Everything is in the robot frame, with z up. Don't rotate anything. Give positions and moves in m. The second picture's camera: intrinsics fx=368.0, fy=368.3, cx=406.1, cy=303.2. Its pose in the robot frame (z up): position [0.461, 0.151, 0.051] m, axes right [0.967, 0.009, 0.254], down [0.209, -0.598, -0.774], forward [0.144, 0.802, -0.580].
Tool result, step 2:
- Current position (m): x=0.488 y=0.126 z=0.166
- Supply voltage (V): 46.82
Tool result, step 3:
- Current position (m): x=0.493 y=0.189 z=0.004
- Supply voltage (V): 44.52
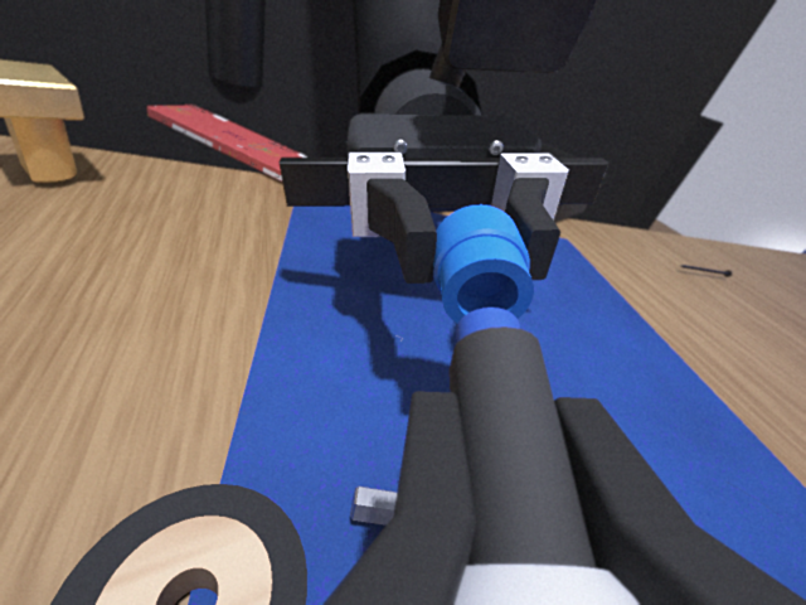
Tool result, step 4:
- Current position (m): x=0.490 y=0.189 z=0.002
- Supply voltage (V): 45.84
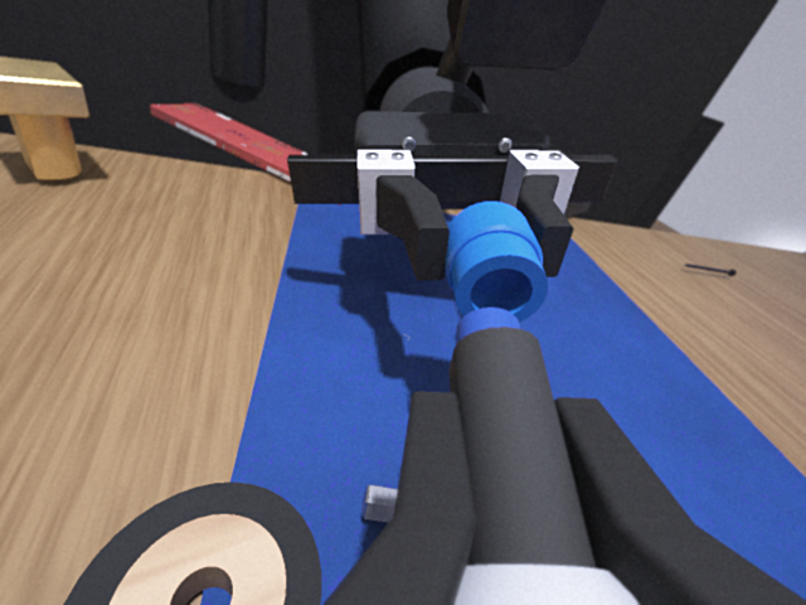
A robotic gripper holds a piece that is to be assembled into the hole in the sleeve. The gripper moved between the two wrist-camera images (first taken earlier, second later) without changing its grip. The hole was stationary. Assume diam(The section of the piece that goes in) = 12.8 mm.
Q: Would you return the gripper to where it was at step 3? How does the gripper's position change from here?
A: x=0.003 y=0.000 z=0.002
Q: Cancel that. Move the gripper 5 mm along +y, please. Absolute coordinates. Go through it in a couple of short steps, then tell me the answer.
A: Now at x=0.490 y=0.189 z=0.002
Move by x=0.000 y=0.005 z=0.000
x: 0.490 + 0.000 = 0.490
y: 0.189 + 0.005 = 0.194
z: 0.002 + 0.000 = 0.002
Answer: x=0.490 y=0.194 z=0.002
